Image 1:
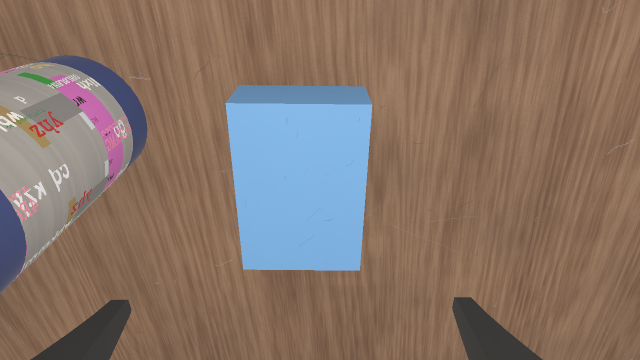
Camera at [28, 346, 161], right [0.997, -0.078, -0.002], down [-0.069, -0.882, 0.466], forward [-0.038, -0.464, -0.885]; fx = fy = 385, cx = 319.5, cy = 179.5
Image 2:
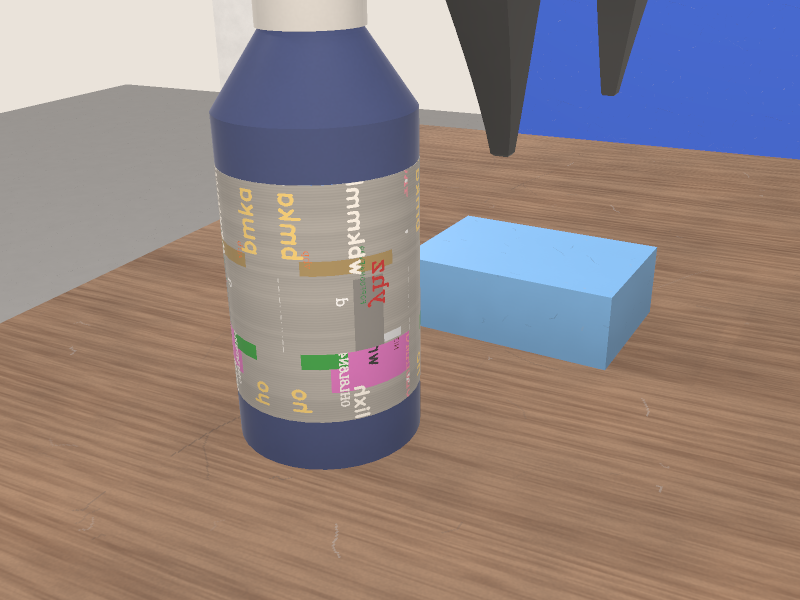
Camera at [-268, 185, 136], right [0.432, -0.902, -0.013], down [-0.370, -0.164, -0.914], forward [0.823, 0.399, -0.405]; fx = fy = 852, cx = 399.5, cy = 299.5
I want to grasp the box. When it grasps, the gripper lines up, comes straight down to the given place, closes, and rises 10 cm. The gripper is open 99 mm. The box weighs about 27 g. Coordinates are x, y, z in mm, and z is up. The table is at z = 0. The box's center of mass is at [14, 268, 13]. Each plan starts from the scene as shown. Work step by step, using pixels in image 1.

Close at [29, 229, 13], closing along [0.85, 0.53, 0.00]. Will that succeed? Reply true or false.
Open fingertips: [262, 296] and [431, 197]
Their height above the table: 13 mm
Way in: clear.
The fingers overlap it by 13 mm from their tips.
They meet a corner or a slope.
That's too steep for friction to hold.
Answer: false

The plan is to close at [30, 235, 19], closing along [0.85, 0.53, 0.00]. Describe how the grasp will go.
Open fingertips: [262, 295] and [438, 193]
Their height above the table: 19 mm
Way in: clear.
The fingers overlap it by 8 mm from their tips.
They meet a corner or a slope.
That's too steep for friction to hold.
Answer: It slips out as the fingers close.
